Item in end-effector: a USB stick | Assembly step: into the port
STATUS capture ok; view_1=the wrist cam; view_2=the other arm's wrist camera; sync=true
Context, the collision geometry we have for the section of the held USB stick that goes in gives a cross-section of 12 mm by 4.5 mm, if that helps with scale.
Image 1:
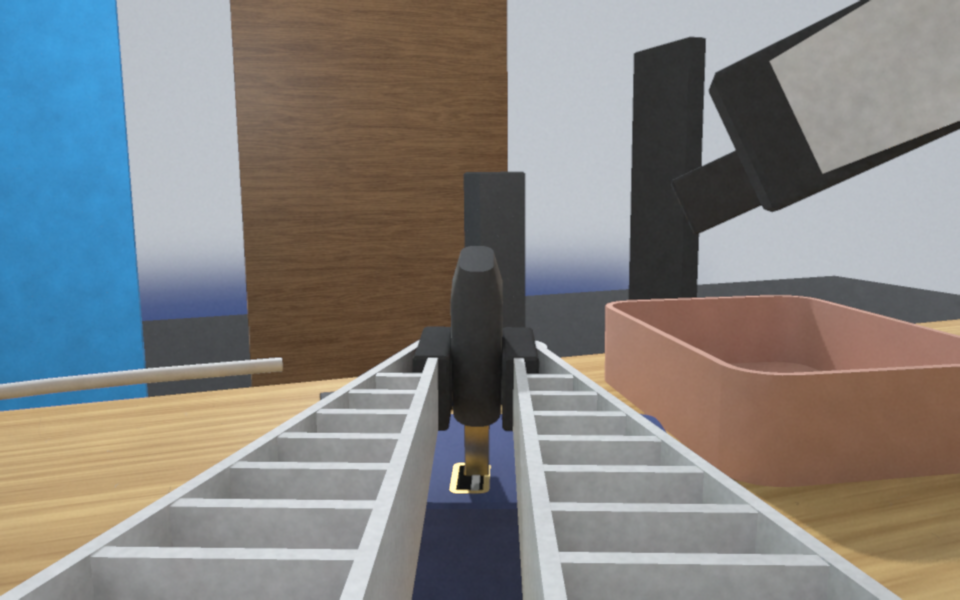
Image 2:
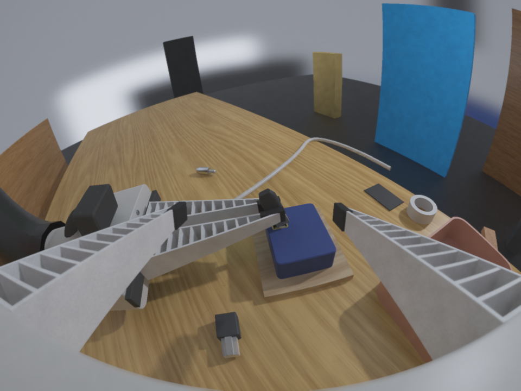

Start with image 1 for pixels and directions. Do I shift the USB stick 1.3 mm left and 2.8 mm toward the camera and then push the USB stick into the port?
No. Tilt the USB stick's tail end 20 degrees away from the camera, pivoting on its tip. Then make that move, and guide it straight in.
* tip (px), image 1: (477, 454)
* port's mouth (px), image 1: (470, 477)
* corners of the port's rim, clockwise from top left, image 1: (459, 465), (485, 465), (483, 490), (455, 490)
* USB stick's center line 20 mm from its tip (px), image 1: (477, 366)
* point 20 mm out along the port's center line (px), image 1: (469, 372)
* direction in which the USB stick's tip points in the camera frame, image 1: [0.00, 0.87, 0.49]
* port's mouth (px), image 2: (279, 225)
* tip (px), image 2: (283, 223)
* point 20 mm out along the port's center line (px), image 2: (278, 209)
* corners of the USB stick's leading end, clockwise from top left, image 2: (276, 224), (288, 218), (289, 222), (277, 228)
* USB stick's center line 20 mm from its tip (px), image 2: (274, 209)
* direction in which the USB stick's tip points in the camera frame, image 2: [0.42, 0.67, 0.61]
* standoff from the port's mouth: 3.4 mm
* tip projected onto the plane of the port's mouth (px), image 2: (283, 226)
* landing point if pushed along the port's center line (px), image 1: (477, 471)
